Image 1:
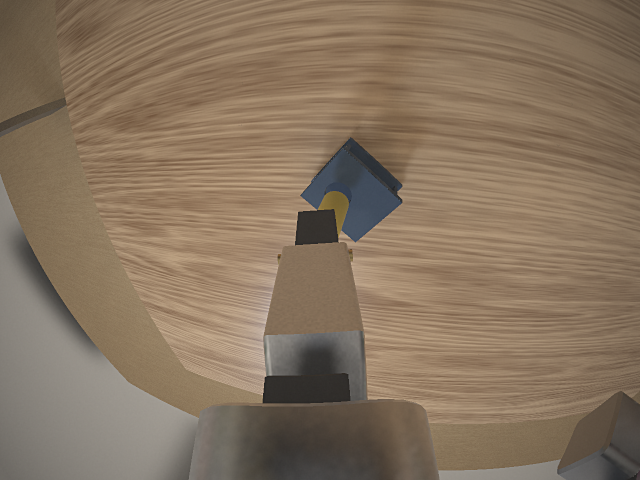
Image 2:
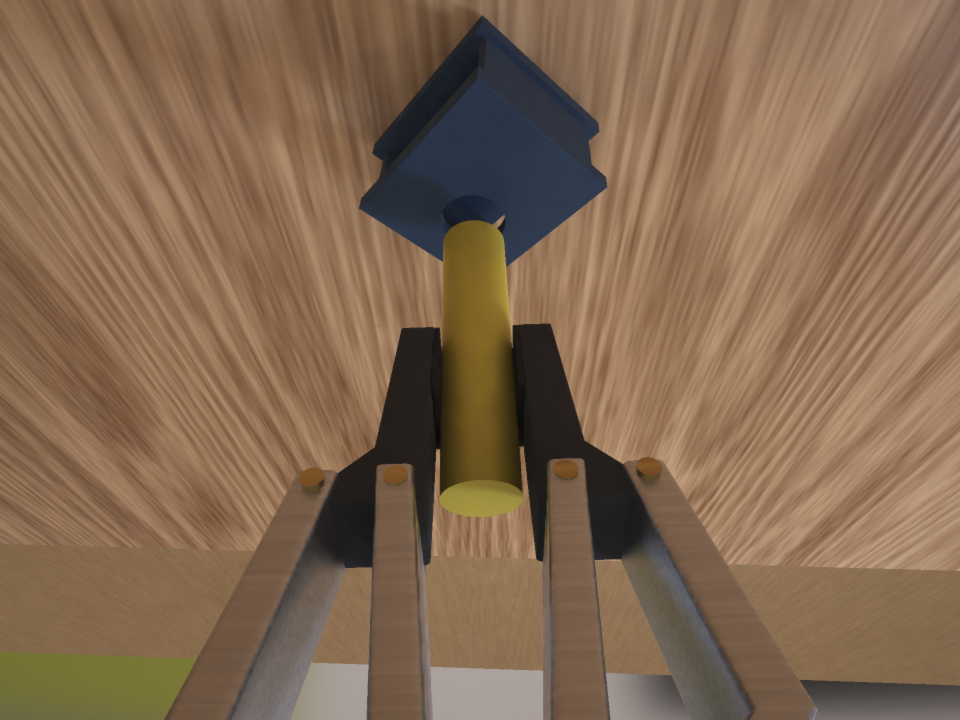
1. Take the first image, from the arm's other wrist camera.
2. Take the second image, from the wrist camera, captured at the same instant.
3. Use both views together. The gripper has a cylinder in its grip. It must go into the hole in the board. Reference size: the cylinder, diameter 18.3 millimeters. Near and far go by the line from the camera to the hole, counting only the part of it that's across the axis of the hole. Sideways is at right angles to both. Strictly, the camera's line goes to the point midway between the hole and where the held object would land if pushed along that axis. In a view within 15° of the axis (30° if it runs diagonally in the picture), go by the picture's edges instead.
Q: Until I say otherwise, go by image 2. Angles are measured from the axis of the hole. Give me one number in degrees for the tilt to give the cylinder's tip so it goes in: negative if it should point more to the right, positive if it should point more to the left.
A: -4°
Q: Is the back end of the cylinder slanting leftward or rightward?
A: It slants rightward.
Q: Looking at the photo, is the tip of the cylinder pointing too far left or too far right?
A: It's pointing too far left.
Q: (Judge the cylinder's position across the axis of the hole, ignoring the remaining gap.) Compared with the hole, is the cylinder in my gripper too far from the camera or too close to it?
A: It's too close to the camera.
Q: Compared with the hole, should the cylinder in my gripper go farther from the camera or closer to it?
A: It should go farther from the camera.
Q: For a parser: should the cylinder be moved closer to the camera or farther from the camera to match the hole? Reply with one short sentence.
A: It should be moved farther from the camera.
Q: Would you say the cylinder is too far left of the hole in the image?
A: No
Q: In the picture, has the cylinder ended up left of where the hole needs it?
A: No
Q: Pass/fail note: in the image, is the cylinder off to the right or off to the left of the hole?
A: Off to the right
